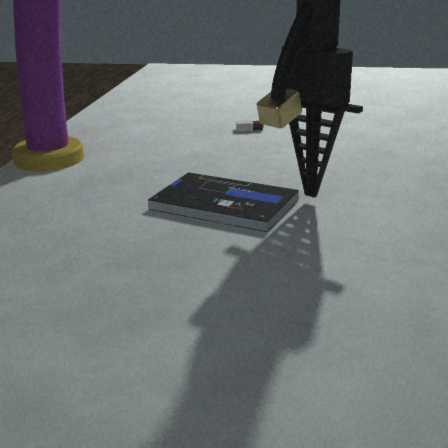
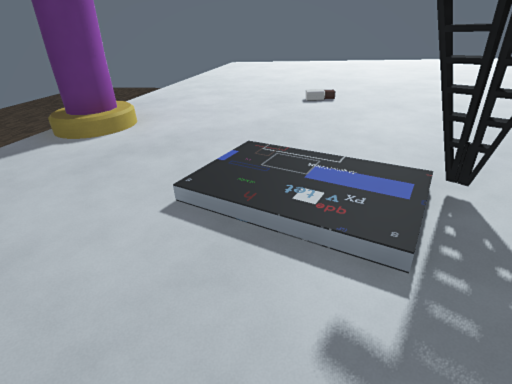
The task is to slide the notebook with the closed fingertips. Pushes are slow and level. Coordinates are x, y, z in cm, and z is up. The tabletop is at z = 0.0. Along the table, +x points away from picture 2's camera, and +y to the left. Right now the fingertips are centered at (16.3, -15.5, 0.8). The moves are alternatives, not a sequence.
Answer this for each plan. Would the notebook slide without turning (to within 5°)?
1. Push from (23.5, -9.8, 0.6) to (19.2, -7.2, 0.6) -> Yes.
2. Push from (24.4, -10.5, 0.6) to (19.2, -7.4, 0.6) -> Yes.
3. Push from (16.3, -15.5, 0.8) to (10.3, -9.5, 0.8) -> No.
